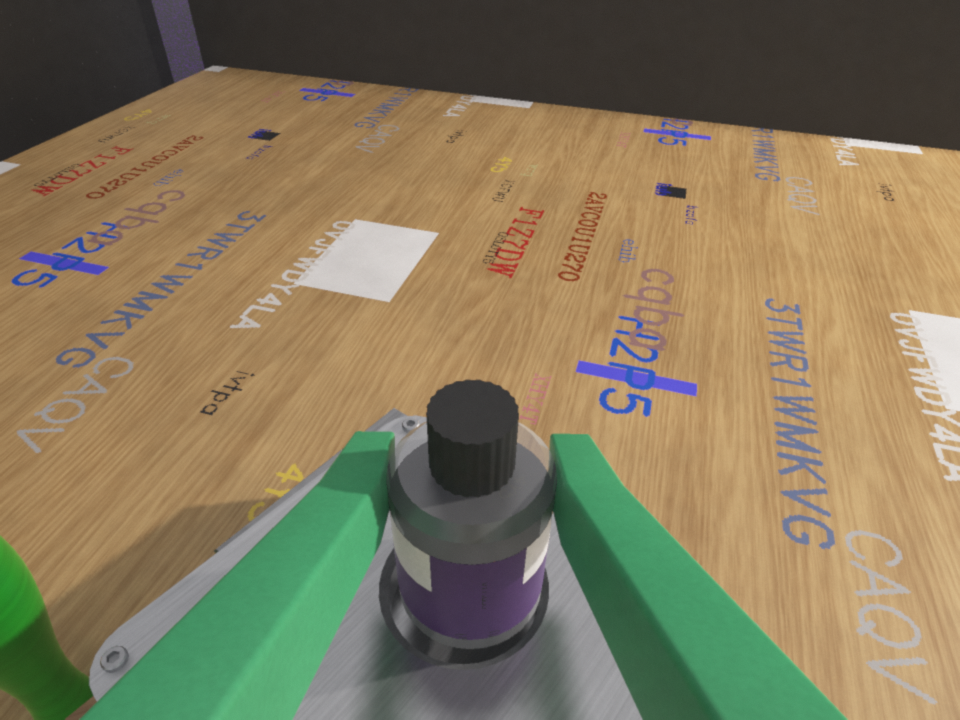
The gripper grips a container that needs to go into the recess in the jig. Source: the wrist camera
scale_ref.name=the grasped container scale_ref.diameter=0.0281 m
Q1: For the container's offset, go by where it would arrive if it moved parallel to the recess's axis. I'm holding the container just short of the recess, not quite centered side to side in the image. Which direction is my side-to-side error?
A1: Rightward.
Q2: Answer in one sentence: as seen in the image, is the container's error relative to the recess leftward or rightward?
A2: Its error is rightward.
